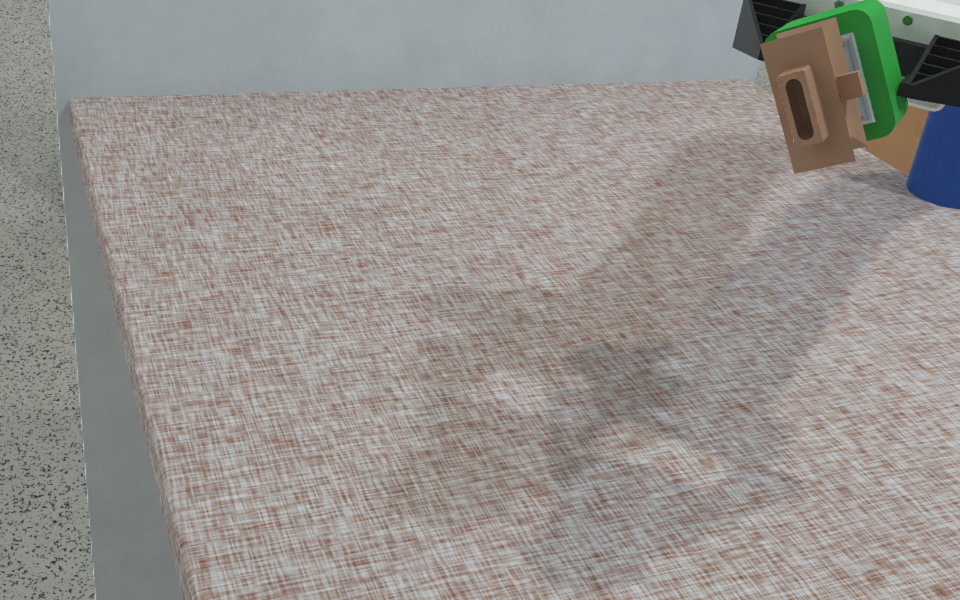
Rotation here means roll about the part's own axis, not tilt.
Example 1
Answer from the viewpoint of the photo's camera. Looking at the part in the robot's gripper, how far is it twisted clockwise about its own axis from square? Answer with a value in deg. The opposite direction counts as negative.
-29
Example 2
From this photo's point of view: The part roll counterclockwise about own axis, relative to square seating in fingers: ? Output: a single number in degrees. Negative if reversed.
29
